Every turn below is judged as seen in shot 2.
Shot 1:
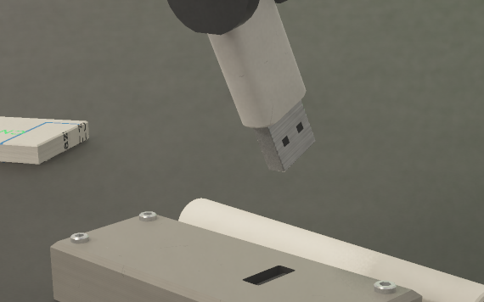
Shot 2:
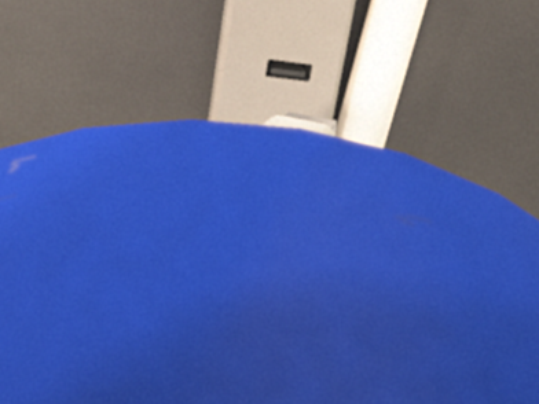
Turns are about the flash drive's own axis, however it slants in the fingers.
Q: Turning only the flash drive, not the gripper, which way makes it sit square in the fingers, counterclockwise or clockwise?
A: Counterclockwise
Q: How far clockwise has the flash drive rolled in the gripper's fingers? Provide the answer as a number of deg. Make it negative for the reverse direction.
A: +7.8
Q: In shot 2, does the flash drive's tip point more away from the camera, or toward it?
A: Away
